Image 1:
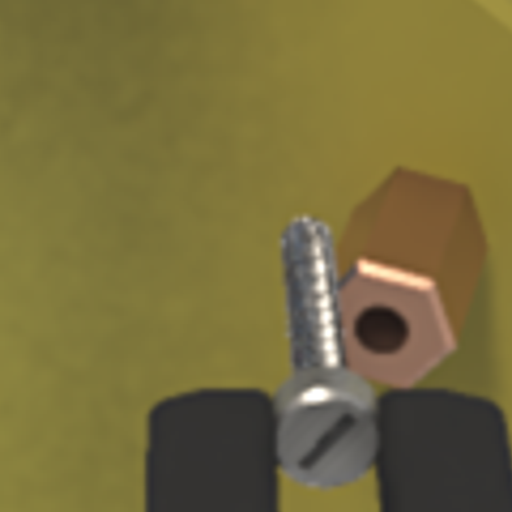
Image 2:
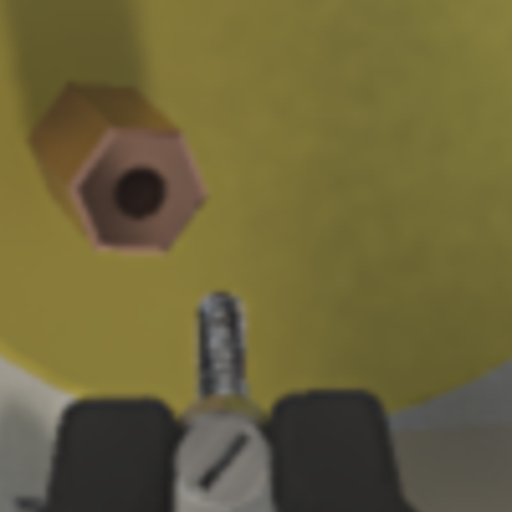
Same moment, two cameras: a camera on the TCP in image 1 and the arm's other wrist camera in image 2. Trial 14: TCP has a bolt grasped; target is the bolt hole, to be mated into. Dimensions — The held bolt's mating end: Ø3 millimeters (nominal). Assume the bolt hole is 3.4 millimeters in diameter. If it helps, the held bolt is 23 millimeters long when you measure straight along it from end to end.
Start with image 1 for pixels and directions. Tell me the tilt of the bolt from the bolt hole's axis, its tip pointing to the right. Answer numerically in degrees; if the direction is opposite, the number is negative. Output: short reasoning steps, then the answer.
Tip at [306, 239]
20 mm back along its center line: [323, 409]
If it were straight, that would be at [222, 418]
The difference has a component of 89.4 px to the right
At about 19.48 px/mm, that's 89.4 / 19.48 = 4.6 mm
Its tail end leans asin(4.6 / 20) = 13° that way, so its tip points to the left
Answer: -13
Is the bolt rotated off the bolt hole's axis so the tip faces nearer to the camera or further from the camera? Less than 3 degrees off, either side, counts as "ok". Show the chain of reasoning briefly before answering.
Tip at [306, 239]
20 mm back along its center line: [323, 409]
If it were straight, that would be at [222, 418]
The difference has a component of 39.4 px nearer to the camera
At about 16.1 px/mm, that's 39.4 / 16.1 = 2.4 mm
Its tail end leans asin(2.4 / 20) = 7° that way, so its tip points further from the camera
Answer: further
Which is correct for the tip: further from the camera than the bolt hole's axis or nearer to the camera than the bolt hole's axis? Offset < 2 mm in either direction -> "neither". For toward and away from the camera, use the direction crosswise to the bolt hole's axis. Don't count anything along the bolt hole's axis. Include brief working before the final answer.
Image 1: tip at [306, 239], bolt hole at [381, 330]
Image 2: tip at [220, 312], bolt hole at [140, 192]
Let g be the gap along the axis, d the offset away from image 1's camera, and s the offset to the right in image 1
s ≈ -6.2 mm
In image 1 it looks -3.4 mm out along the axis: 0.52 g + 0.85 d + 0.03 s = -3.4
In image 2 it looks 8.9 mm out along the axis: 0.34 g - 0.5 d - 0.8 s = 8.9
Solving: g = 3.2 mm, d = -5.7 mm
Answer: nearer
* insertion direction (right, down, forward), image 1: [0.25, -0.55, 0.80]
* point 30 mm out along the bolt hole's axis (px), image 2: [273, 331]
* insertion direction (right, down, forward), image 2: [-0.31, -0.10, 0.94]
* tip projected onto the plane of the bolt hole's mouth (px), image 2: [207, 298]
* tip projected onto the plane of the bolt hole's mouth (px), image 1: [317, 214]
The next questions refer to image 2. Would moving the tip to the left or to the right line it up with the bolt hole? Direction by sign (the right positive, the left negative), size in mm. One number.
-4.3
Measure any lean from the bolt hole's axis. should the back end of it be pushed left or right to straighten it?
right
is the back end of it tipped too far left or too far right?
left
